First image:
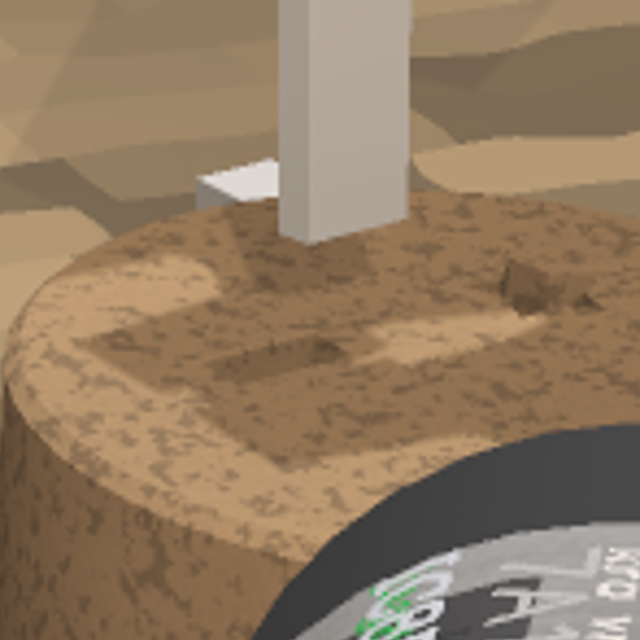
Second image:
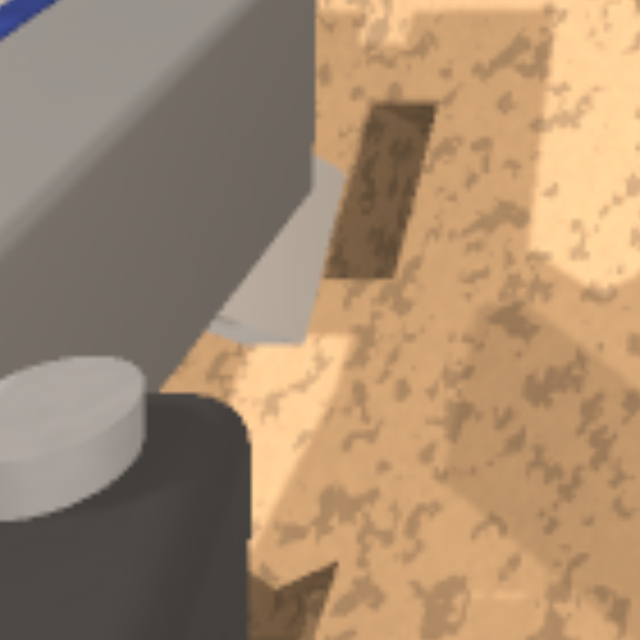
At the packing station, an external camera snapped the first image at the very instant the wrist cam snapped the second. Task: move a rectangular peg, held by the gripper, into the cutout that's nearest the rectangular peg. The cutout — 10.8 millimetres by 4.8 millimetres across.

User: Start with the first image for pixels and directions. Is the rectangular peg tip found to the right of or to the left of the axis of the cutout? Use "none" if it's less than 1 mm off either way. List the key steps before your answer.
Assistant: Tip at (343, 225), cutout at (277, 356)
Gap along the axis ≈ 9.0 mm
Pushed straight in, it lands at (334, 340)
Its miss has a component of 55.8 px to the right
Scale that way ≈ 13.48 px/mm
Offset = 55.8 / 13.48 = 4.1 mm
Answer: Right
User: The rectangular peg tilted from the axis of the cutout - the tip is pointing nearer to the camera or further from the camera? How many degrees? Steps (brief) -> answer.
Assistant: Tip at (343, 225)
10 mm back along its center line: (344, 90)
If it were straight, that would be at (352, 94)
The difference has a component of 3.6 px further from the camera
At about 4.93 px/mm, that's 3.6 / 4.93 = 0.7 mm
Its back end leans asin(0.7 / 10) = 4° that way, so its tip points nearer to the camera
Answer: 4° nearer
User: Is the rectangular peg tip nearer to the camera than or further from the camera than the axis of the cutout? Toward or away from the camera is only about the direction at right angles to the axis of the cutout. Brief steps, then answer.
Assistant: The first image: tip at (343, 225), cutout at (277, 356)
The second image: tip at (297, 257), cutout at (381, 187)
Let g be the gap along the axis, d the offset away from the first image's camera, and s the offset to the right in the first image
s ≈ 4.1 mm
In the first image it looks 9.7 mm out along the axis: 0.92 g + 0.4 d = 9.7
In the second image it looks 2.4 mm out along the axis: 0.45 g - 0.84 d + 0.31 s = 2.4
Solving: g = 9.0 mm, d = 3.5 mm
Answer: Further
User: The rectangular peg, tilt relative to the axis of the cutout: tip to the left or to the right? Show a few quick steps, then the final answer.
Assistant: Tip at (343, 225)
10 mm back along its center line: (344, 90)
If it were straight, that would be at (352, 94)
The difference has a component of 8.7 px to the left
At about 13.85 px/mm, that's 8.7 / 13.85 = 0.6 mm
Its back end leans asin(0.6 / 10) = 3° that way, so its tip points to the right
Answer: Right
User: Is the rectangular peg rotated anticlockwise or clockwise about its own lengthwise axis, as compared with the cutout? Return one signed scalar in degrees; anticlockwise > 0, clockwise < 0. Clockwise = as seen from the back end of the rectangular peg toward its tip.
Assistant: 2
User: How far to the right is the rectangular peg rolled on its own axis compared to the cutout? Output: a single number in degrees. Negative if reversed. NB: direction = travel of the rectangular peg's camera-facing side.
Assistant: 2
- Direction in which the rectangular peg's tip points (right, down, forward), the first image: [0.00, 0.88, 0.48]
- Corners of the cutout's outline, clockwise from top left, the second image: (371, 101), (436, 102), (391, 279), (322, 277)
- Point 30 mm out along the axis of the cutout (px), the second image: (156, 82)
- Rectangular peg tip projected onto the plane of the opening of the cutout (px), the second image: (359, 279)
